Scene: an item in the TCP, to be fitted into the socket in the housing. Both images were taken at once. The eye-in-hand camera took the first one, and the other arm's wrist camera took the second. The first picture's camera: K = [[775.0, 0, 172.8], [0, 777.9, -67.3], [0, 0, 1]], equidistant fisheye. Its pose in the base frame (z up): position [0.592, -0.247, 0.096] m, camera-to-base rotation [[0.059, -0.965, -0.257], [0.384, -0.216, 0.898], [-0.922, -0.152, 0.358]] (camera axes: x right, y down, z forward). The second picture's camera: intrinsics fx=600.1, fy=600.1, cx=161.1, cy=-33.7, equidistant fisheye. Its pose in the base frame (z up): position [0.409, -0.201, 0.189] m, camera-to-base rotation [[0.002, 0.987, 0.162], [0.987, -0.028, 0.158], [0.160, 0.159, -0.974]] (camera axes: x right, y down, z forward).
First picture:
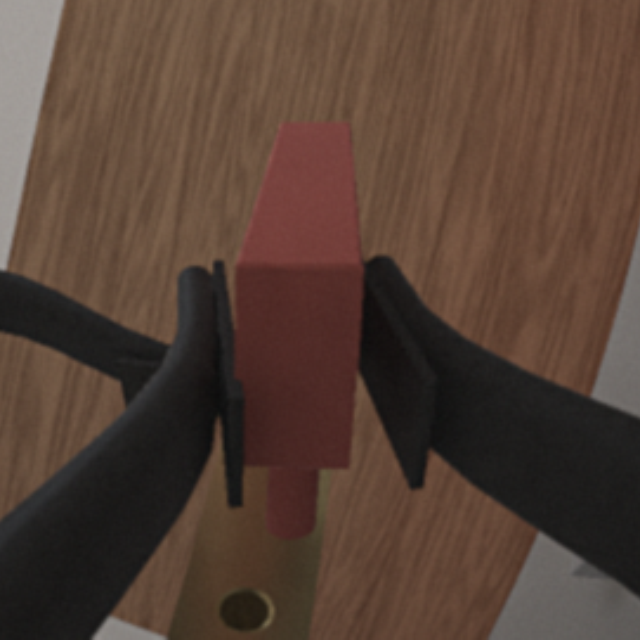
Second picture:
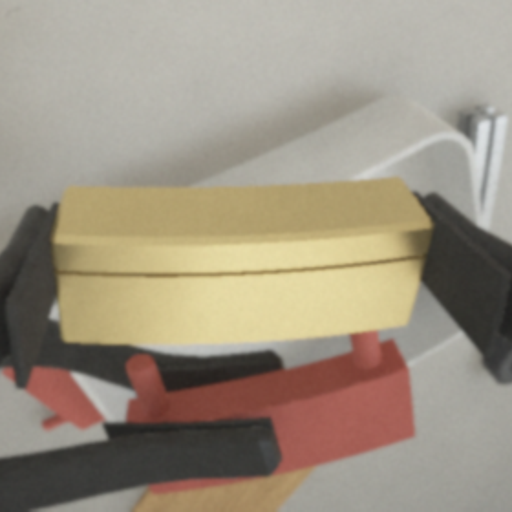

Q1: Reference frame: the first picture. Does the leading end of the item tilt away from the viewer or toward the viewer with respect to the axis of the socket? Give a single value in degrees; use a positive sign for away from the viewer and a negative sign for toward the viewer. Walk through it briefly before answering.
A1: If it were straight, the item would be seen about 40° from end-on
It's seen about 55° from end-on
Its rear end leans 55 - 40 = 15° away from the viewer, so its leading end points toward the viewer
Answer: -15
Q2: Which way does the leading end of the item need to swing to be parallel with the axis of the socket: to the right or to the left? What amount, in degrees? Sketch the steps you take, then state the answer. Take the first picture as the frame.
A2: Leading end at (302, 425)
30 mm back along its center line: (308, 242)
If it were straight, that would be at (341, 275)
The difference has a component of 39.9 px to the left
At about 7.73 px/mm, that's 39.9 / 7.73 = 5.2 mm
Its rear end leans asin(5.2 / 30) = 10° that way, so its leading end points to the right
Answer: 10 deg left
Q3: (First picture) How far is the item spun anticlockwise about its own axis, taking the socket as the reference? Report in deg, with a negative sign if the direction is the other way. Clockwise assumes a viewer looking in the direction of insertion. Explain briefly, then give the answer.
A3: Across its leading end, its midline runs from (282, 425) to (321, 426)
Matched to the socket, that would run from (282, 424) to (321, 426)
So it's rolled about 1° anticlockwise
Answer: 1
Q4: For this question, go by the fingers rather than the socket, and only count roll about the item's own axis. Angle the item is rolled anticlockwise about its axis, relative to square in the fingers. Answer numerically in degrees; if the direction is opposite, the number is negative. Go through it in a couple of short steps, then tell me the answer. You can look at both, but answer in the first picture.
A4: Across its leading end, its midline runs from (282, 425) to (321, 426)
Square in the fingers, that would run from (282, 427) to (321, 424)
So it's rolled about 11° clockwise
Answer: -11
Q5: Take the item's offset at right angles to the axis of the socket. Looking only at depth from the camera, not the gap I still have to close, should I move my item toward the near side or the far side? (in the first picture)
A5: Toward the near side.
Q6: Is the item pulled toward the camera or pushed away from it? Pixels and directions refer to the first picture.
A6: pushed
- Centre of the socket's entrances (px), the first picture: (271, 482)
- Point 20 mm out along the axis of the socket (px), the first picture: (292, 402)
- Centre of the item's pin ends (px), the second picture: (249, 340)
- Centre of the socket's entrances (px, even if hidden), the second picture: (236, 310)
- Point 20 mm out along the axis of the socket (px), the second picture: (230, 376)
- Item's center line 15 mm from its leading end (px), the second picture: (262, 389)
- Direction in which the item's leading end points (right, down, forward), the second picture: [-0.26, -0.97, -0.02]
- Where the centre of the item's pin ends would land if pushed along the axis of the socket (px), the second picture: (253, 301)
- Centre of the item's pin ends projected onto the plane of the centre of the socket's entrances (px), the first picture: (289, 468)
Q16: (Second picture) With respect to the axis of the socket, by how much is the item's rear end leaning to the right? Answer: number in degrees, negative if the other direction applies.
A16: 16
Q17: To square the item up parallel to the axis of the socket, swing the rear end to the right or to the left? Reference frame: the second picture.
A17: Left
